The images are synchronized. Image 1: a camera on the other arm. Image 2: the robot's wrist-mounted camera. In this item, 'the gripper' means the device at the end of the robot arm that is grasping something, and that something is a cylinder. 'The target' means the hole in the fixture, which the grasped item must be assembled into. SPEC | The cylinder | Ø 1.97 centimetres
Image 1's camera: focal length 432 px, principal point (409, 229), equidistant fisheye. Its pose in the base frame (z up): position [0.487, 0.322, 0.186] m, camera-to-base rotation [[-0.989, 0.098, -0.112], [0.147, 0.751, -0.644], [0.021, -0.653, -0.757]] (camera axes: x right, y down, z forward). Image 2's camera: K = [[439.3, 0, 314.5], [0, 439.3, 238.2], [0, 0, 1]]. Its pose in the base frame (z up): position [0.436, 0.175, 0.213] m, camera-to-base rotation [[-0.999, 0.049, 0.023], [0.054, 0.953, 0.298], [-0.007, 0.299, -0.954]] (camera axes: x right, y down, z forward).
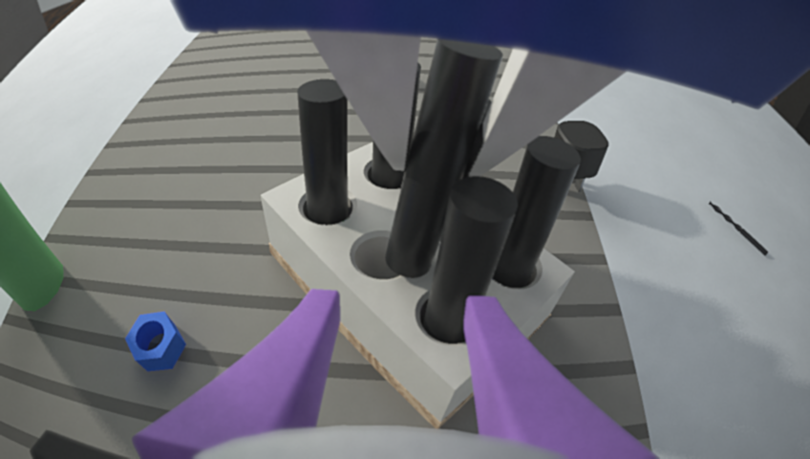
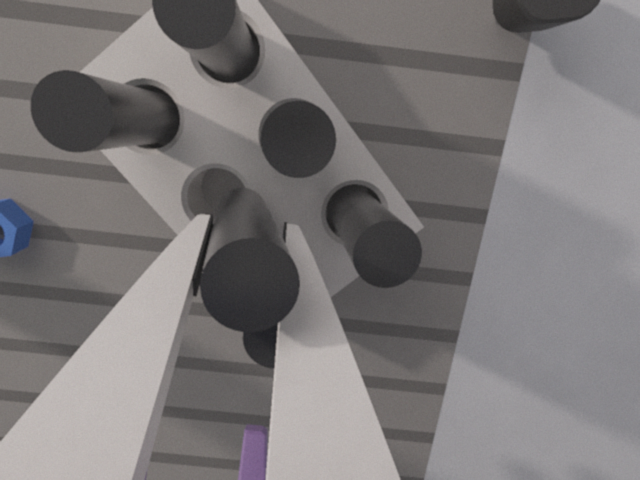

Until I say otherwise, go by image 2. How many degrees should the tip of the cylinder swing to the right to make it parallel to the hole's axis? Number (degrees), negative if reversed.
7
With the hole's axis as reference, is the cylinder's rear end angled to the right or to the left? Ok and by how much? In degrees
Right, 7 degrees
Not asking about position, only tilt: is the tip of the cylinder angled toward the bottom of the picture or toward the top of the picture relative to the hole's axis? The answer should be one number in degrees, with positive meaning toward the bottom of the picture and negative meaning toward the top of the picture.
1
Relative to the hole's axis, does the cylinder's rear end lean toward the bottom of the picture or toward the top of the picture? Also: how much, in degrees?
Up, 1 degree
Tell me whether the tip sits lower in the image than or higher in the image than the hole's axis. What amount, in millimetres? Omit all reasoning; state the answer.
Lower, 5.1 mm
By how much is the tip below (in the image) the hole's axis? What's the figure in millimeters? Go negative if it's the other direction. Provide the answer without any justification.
5.1
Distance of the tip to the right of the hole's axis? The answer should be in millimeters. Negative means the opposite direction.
10.3
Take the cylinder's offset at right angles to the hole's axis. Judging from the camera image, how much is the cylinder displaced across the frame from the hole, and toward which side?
10.3 mm toward the right
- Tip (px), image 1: (408, 259)
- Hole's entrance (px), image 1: (382, 254)
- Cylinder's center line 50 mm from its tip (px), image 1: (437, 161)
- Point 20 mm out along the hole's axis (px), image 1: (384, 220)
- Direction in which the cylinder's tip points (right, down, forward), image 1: [-0.20, 0.71, 0.68]
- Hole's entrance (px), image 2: (216, 198)
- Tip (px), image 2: (242, 212)
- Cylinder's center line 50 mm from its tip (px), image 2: (245, 239)
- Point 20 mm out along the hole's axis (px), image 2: (208, 207)
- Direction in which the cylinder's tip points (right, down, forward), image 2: [-0.18, -0.22, 0.96]
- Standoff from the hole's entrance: 2.3 mm
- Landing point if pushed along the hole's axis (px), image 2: (243, 211)
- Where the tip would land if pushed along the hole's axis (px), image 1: (408, 263)
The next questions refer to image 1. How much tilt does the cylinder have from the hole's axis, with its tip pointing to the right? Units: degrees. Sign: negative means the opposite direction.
-6
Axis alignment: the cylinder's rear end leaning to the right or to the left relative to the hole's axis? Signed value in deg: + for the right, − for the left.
6
